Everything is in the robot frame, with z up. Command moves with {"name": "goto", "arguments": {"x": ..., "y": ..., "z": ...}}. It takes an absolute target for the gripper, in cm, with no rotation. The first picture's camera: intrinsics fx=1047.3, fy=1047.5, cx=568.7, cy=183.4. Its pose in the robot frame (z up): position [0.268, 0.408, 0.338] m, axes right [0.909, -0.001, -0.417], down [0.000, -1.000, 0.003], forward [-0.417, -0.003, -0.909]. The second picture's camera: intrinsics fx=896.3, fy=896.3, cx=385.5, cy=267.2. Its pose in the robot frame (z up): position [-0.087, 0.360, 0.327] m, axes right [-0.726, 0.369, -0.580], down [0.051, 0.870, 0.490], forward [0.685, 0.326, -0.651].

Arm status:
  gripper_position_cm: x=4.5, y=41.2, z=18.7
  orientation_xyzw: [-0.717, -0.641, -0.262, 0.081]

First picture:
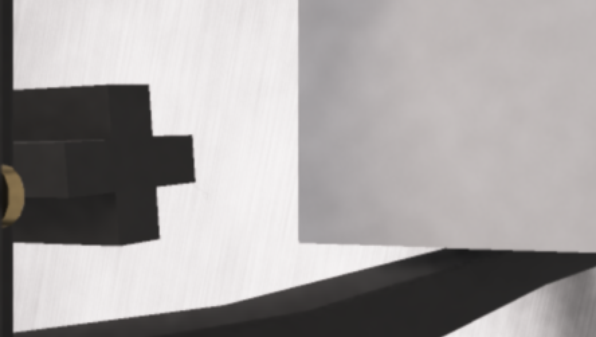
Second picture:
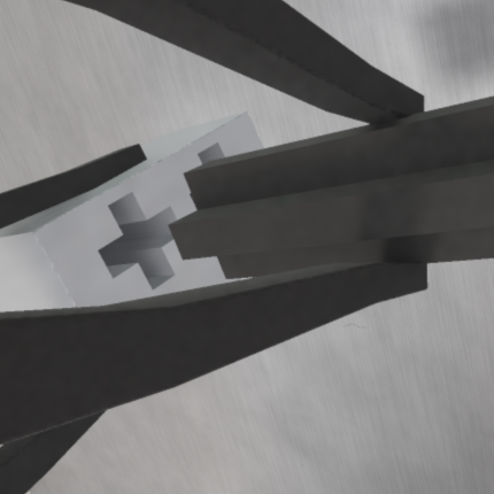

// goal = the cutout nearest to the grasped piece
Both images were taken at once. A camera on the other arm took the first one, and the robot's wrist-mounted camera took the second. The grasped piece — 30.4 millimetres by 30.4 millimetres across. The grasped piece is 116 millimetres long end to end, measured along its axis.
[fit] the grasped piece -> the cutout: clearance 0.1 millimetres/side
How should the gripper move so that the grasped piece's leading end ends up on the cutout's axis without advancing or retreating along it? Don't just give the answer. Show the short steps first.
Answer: Now at x=4.5, y=41.2, z=18.7
Move by x=0.0, y=0.7, z=-1.0
x: 4.5 + 0.0 = 4.5
y: 41.2 + 0.7 = 41.9
z: 18.7 - 1.0 = 17.7
=> {"name": "goto", "arguments": {"x": 4.5, "y": 41.9, "z": 17.7}}
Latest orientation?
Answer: [-0.717, -0.641, -0.262, 0.081]
